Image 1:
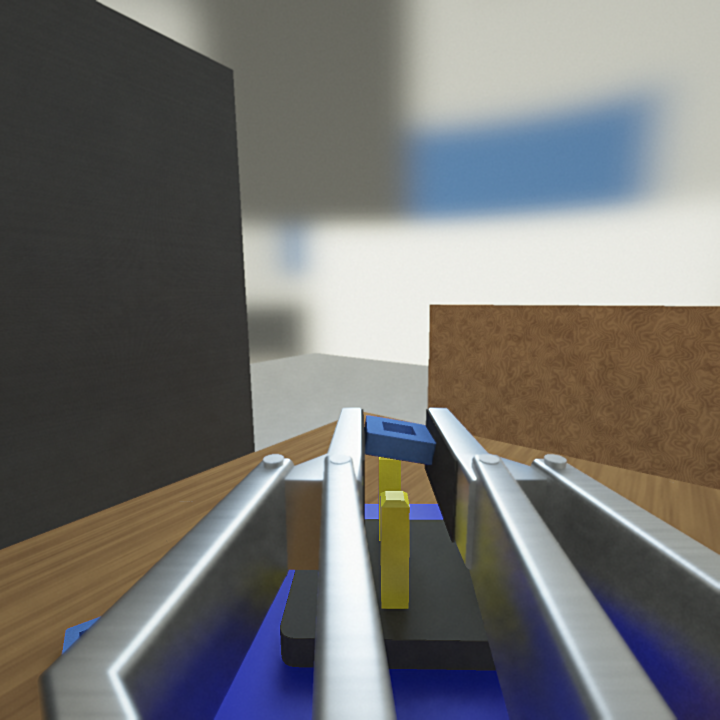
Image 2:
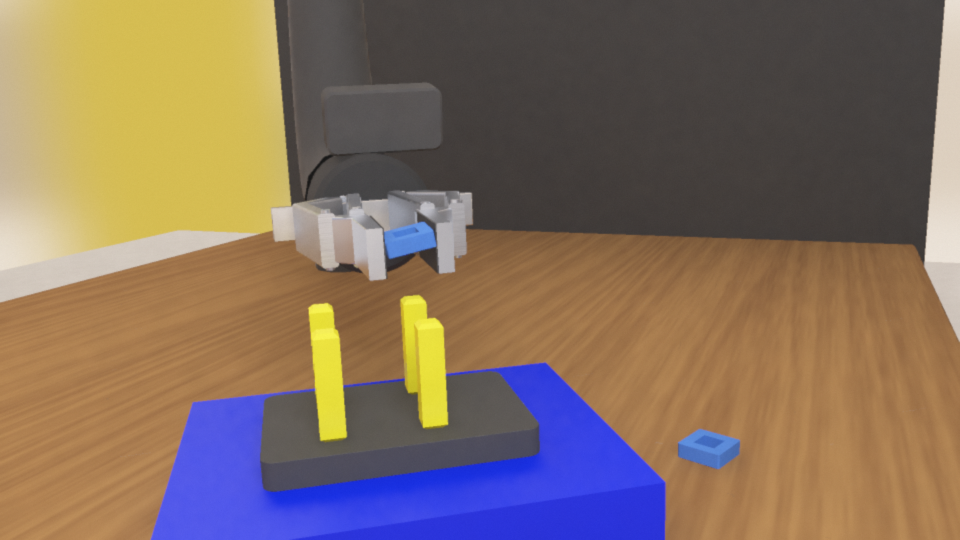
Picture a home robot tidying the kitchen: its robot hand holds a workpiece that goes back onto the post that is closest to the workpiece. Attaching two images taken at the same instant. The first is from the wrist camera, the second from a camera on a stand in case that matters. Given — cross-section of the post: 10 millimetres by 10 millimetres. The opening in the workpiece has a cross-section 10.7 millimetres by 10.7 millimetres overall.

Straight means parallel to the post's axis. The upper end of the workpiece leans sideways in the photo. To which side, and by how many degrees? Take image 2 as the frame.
Left, 10°

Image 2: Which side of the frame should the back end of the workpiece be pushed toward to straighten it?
Right

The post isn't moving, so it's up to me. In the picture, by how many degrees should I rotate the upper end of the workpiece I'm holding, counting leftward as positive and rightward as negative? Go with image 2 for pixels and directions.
-10°

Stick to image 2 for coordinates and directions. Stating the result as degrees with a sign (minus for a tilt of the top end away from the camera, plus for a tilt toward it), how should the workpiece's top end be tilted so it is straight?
-5°

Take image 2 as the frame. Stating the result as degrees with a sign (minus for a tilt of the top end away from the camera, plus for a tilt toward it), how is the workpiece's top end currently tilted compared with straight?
+5°

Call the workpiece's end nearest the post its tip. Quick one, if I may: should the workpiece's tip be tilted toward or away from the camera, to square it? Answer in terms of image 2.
Toward

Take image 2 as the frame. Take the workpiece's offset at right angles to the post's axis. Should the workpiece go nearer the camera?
Yes

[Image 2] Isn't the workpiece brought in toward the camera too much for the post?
No
